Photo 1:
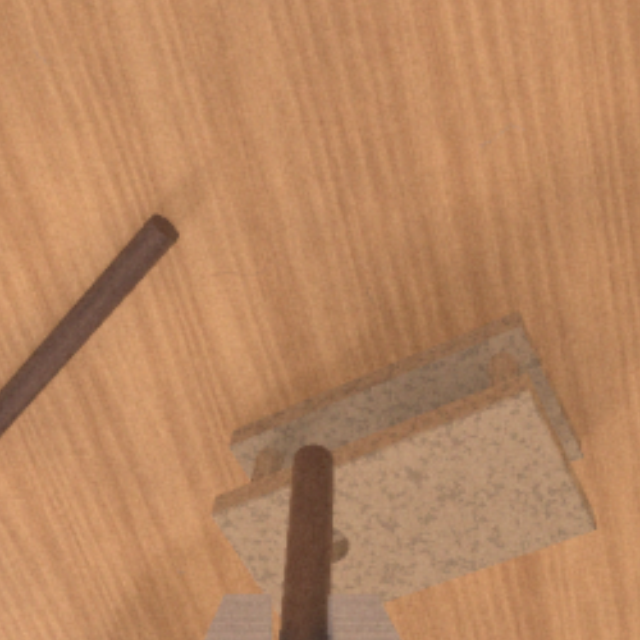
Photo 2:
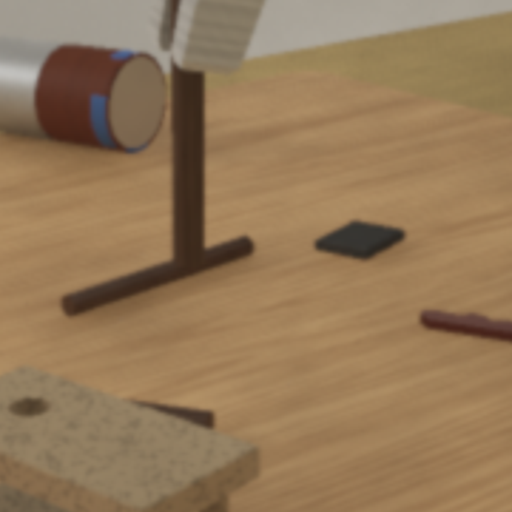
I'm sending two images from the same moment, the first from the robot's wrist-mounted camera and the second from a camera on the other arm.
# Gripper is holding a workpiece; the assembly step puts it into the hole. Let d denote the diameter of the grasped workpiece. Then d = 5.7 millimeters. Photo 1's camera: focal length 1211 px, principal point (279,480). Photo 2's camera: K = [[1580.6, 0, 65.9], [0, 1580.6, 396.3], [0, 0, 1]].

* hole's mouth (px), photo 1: (325,544)
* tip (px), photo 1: (313,462)
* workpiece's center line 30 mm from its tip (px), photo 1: (306,602)
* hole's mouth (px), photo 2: (29,407)
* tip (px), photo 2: (189,261)
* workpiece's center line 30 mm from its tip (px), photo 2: (188,94)
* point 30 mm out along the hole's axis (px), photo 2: (17,245)
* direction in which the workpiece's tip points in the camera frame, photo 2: [0.04, 0.89, 0.46]
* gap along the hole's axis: 22.1 mm
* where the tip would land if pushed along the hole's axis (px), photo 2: (192,377)
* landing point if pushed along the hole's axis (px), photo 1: (325,382)
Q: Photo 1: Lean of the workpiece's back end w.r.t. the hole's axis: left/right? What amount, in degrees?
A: right, 3.1°
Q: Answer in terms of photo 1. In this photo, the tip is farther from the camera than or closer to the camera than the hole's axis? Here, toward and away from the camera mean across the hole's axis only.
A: closer
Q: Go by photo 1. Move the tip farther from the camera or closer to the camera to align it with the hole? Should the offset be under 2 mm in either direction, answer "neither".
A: farther
